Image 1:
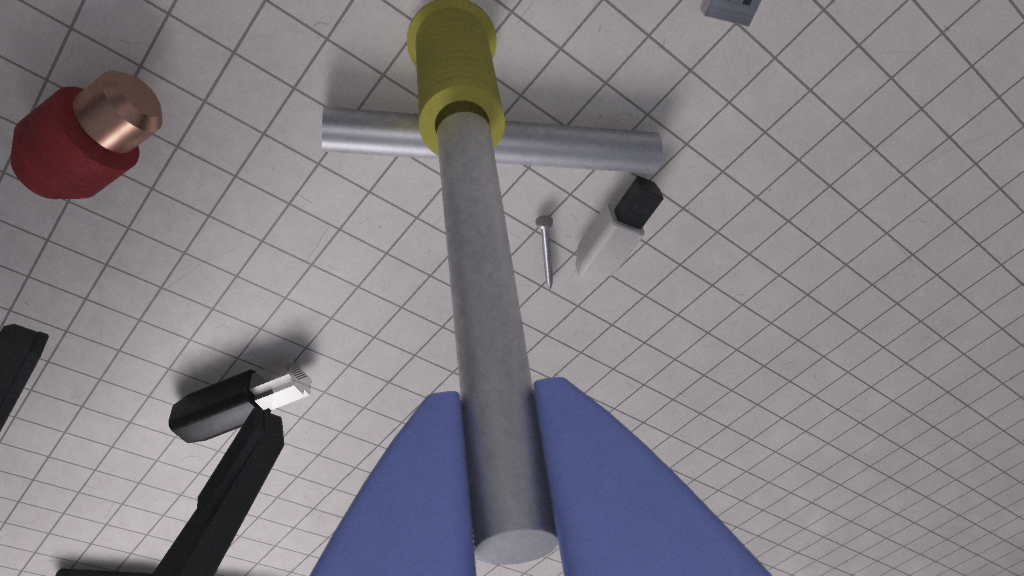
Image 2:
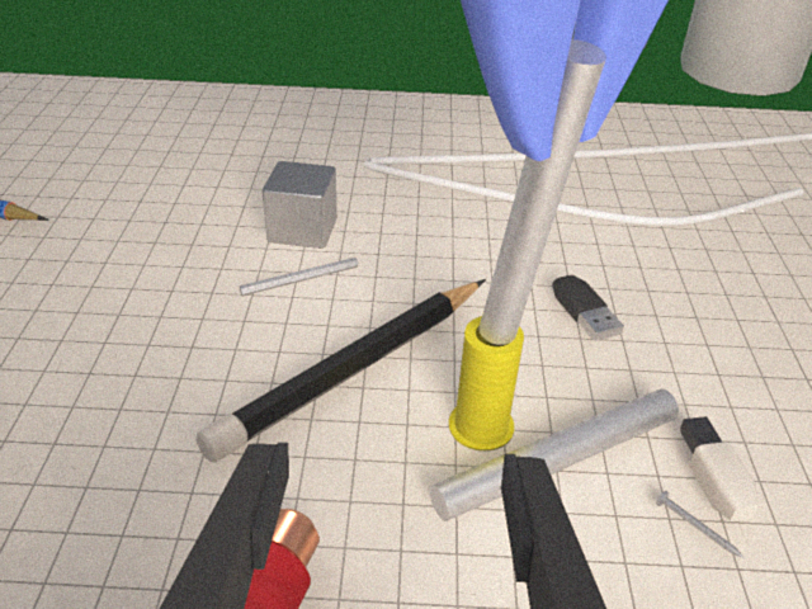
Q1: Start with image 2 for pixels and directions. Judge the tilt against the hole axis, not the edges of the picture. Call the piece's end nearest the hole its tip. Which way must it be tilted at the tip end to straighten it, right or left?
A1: right
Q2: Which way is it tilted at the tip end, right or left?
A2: left
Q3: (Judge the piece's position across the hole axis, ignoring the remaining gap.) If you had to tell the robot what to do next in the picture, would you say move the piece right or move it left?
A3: I'd say move it left.
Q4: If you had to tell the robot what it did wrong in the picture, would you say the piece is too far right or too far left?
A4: I'd say it's too far right.
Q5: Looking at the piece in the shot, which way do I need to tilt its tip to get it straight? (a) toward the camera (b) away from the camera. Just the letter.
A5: a
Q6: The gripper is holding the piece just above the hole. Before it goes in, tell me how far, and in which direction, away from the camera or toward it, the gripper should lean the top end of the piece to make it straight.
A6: 5 degrees, away from the camera
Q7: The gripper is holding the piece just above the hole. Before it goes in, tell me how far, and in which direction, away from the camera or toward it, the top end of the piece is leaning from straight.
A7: 5 degrees, toward the camera
